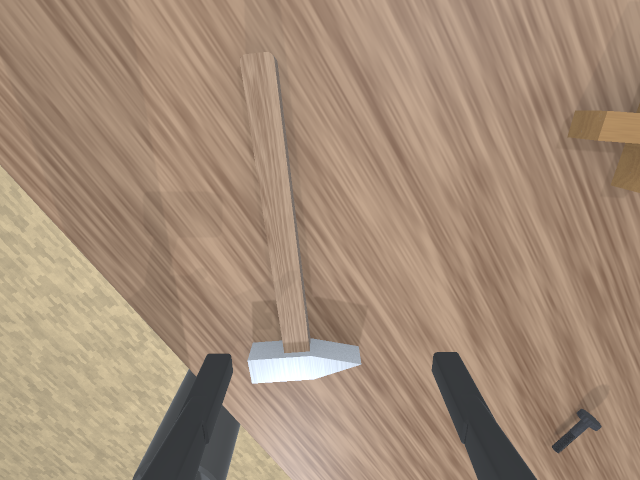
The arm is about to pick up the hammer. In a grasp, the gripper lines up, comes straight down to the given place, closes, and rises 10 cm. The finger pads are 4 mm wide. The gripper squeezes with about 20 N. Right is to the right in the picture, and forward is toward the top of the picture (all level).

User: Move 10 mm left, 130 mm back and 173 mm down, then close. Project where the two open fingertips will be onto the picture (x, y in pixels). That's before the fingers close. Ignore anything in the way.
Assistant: (281, 351) and (345, 351)

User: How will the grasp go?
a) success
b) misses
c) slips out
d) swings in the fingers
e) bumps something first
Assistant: e
